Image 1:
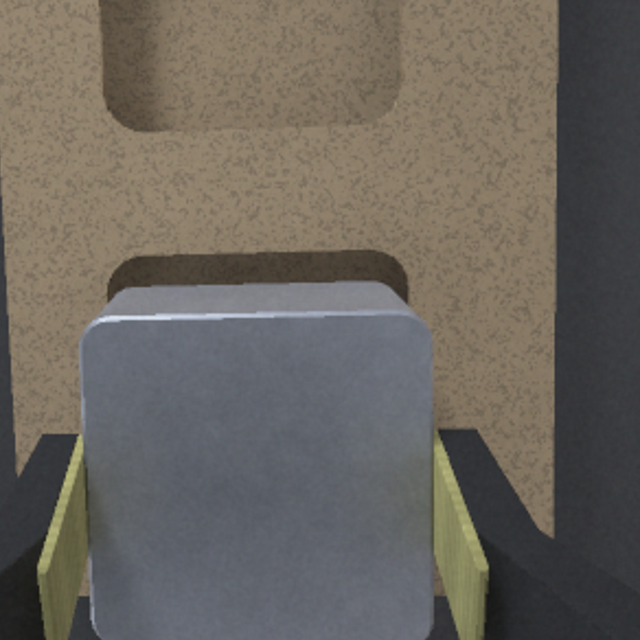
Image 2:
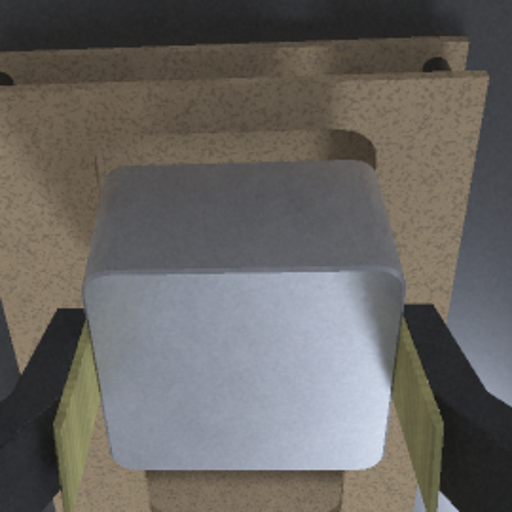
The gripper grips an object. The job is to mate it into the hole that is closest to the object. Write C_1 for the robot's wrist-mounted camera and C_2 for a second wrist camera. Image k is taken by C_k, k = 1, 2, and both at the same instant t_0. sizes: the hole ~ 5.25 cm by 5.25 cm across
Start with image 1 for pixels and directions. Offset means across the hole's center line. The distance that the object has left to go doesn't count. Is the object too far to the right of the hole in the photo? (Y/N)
N

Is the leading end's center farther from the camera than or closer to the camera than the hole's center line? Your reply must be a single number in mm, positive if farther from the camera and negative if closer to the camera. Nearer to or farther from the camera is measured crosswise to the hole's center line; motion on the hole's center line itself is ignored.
1.9

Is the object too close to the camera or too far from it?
Too far
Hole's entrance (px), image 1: (259, 400)
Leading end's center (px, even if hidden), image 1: (255, 425)
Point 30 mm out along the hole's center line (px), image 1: (261, 457)
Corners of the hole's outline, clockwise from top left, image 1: (105, 256), (409, 248), (411, 542), (117, 544)
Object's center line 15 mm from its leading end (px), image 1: (256, 455)
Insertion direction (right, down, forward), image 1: [0.06, -0.11, 0.99]
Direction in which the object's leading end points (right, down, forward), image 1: [0.06, -0.11, 0.99]
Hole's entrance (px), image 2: (236, 242)
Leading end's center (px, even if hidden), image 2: (240, 265)
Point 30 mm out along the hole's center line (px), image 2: (238, 360)
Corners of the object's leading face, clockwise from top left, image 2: (104, 166), (375, 160), (358, 349), (130, 351)
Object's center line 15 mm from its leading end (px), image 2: (242, 323)
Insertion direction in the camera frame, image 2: [0.04, -0.56, 0.83]
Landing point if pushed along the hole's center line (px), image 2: (240, 235)
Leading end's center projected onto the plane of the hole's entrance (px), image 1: (255, 411)
